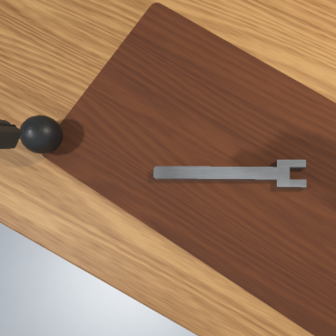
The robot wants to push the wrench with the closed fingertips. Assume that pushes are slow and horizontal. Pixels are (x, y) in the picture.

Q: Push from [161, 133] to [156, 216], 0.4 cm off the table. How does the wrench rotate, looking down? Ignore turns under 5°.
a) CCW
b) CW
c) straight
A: a

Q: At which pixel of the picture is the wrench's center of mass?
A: [236, 173]

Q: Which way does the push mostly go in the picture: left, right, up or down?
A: down
